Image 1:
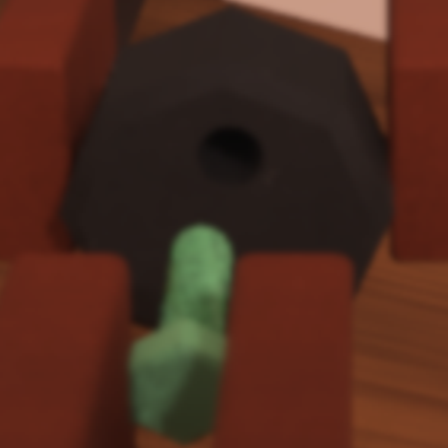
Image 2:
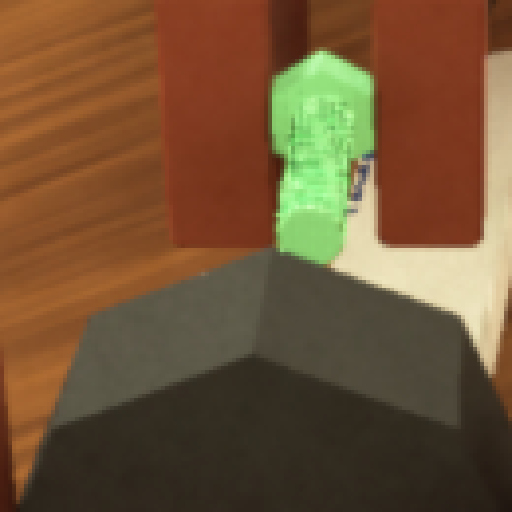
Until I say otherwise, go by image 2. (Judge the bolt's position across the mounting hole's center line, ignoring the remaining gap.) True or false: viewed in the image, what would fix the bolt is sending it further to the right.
False

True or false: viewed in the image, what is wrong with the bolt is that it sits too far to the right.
True
